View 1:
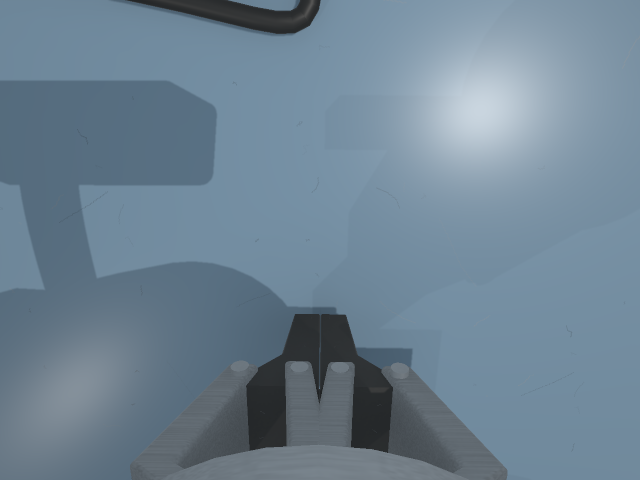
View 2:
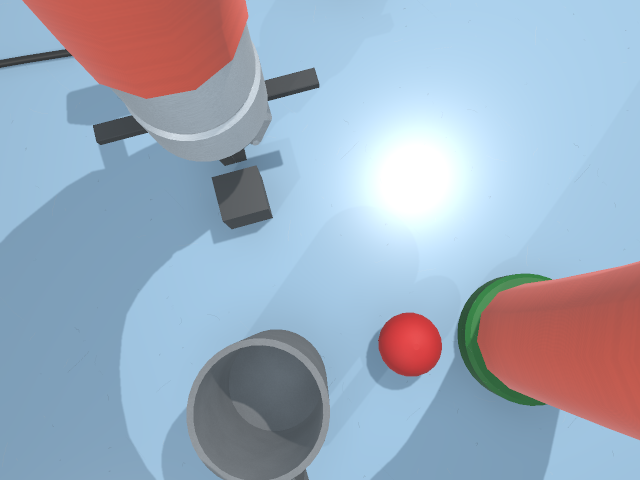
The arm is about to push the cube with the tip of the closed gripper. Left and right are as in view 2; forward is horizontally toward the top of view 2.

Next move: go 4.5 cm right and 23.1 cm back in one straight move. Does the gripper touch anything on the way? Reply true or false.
true
